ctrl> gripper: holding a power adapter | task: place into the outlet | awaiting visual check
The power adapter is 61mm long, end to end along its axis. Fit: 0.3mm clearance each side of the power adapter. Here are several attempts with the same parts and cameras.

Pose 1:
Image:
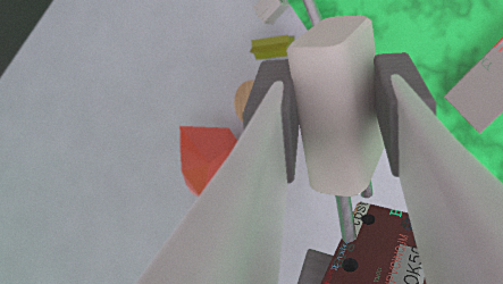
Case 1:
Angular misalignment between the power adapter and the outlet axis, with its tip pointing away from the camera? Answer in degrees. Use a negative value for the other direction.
-2

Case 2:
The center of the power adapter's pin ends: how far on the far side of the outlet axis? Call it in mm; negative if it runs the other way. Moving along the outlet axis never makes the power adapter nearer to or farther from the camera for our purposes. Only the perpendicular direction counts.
0
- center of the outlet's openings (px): (359, 240)

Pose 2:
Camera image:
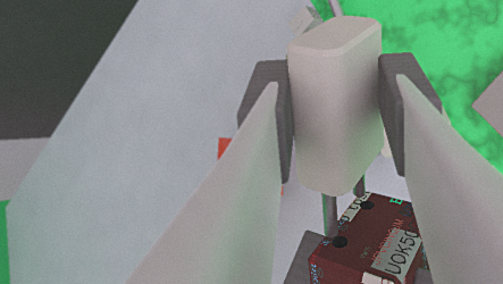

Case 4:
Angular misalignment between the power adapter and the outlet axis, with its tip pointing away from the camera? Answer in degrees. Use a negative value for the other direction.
+6

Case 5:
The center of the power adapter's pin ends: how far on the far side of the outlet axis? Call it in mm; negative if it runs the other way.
0
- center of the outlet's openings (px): (354, 222)

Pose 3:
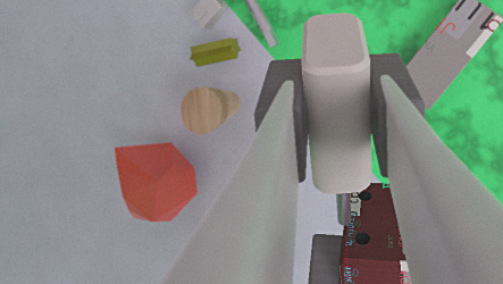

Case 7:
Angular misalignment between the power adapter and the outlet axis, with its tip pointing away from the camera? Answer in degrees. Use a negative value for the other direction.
+10

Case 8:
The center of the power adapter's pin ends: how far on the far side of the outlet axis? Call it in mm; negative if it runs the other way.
+1
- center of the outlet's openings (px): (363, 215)

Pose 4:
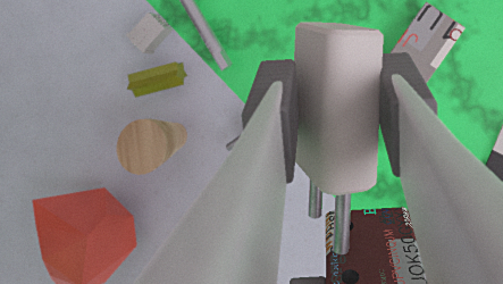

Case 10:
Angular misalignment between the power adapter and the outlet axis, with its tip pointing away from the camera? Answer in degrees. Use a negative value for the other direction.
-10

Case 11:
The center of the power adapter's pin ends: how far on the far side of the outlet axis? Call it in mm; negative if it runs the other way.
+2
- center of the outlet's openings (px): (347, 249)

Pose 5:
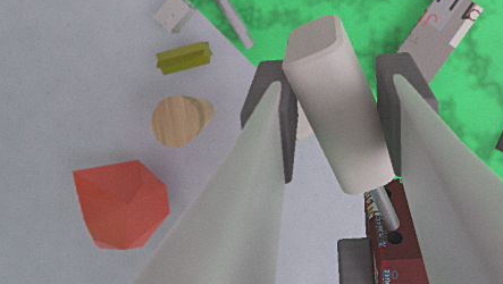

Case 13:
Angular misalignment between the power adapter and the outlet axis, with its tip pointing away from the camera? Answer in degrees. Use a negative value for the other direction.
+3

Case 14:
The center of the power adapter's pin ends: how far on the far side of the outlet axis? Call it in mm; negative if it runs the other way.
0
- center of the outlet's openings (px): (389, 214)

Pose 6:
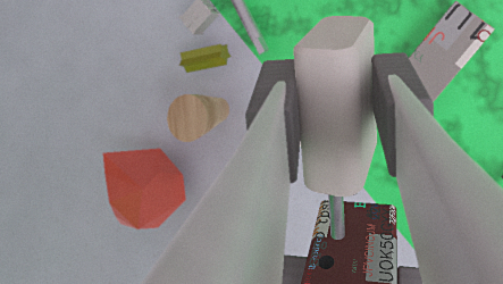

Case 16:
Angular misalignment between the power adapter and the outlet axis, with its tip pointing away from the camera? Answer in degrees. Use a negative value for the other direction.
0

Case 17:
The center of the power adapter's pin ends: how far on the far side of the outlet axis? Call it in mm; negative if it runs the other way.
-1
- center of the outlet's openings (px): (330, 237)

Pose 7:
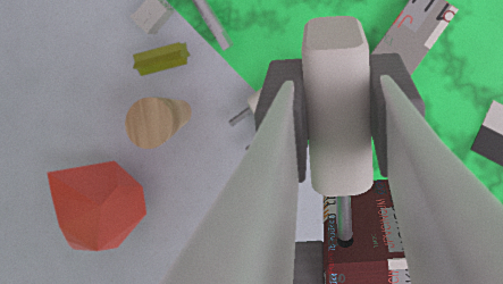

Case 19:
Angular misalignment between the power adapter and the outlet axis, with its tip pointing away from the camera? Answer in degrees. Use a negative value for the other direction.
0

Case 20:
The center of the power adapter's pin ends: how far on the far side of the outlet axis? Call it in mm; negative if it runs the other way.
0
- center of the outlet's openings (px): (343, 216)

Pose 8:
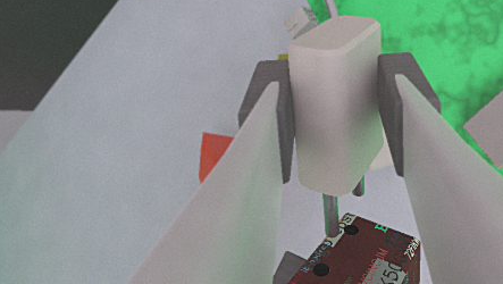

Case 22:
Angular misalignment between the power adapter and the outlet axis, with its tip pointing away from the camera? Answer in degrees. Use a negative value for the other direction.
+5

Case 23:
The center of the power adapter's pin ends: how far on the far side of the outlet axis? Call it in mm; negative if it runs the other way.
+6
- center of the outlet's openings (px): (337, 248)
